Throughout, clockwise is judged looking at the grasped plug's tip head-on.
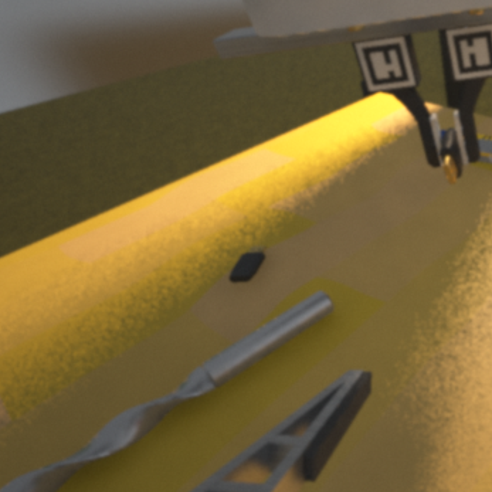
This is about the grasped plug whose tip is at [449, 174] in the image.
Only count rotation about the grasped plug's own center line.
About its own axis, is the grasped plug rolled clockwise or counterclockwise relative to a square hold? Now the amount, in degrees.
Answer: counterclockwise, 8°
